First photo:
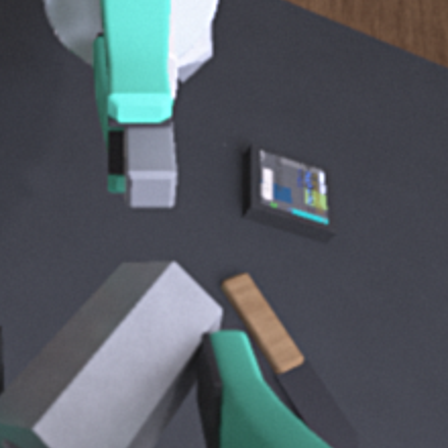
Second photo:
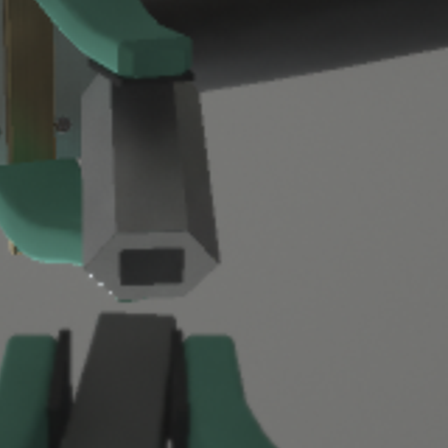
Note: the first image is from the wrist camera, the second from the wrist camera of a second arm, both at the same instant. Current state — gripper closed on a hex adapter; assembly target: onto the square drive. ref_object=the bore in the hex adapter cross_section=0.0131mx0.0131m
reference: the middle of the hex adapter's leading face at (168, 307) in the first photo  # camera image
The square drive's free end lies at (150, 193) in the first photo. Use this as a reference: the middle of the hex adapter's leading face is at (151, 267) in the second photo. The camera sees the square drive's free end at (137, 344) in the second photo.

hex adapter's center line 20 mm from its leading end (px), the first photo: (120, 368)
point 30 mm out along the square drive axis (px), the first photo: (156, 286)
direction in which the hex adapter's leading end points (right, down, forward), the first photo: [0.55, -0.46, 0.70]
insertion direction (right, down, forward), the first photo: [0.01, -0.67, 0.75]
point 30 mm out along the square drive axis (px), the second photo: (152, 269)
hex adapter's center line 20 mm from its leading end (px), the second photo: (146, 188)
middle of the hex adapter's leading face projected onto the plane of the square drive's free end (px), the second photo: (134, 357)
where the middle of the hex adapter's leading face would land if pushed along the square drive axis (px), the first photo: (160, 191)
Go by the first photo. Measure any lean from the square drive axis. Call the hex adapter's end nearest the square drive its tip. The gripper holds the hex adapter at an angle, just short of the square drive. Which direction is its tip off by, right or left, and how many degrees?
Right, 31 degrees
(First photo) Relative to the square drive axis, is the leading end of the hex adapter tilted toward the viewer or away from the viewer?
away
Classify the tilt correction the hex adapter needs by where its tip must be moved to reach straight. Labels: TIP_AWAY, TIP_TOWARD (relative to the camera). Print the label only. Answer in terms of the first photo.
TIP_TOWARD
